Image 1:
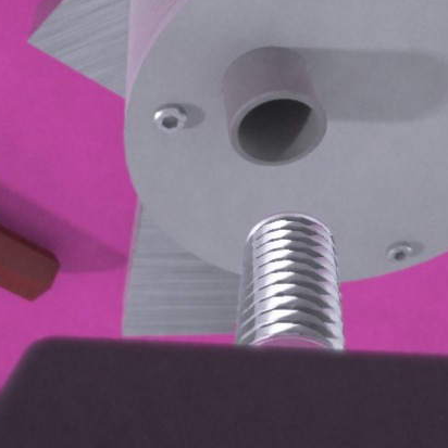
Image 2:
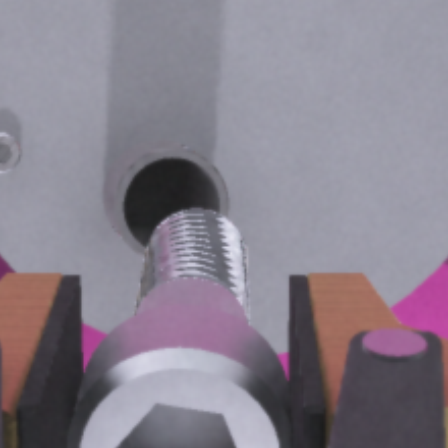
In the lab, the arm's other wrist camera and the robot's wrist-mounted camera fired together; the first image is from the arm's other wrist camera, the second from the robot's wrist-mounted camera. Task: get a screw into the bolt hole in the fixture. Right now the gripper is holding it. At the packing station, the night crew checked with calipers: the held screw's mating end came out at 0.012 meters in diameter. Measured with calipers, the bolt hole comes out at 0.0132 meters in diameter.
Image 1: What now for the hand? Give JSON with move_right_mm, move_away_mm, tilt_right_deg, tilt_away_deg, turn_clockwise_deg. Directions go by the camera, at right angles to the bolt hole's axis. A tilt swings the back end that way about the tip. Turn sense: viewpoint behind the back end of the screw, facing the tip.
{"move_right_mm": 2.0, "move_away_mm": 1.6, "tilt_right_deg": 8, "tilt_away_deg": 15, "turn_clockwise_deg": 0}
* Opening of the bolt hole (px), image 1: (278, 131)
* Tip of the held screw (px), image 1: (290, 247)
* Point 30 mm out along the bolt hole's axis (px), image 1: (316, 290)
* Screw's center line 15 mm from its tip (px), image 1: (289, 335)
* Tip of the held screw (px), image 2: (197, 255)
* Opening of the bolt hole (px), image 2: (172, 206)
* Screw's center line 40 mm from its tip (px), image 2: (182, 427)
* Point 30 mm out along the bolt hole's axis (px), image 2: (216, 242)
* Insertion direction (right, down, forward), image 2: [-0.21, -0.04, 0.98]
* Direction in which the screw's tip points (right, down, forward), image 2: [0.00, -0.23, 0.97]
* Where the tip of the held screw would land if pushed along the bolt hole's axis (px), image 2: (164, 223)
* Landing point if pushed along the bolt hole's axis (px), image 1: (264, 126)
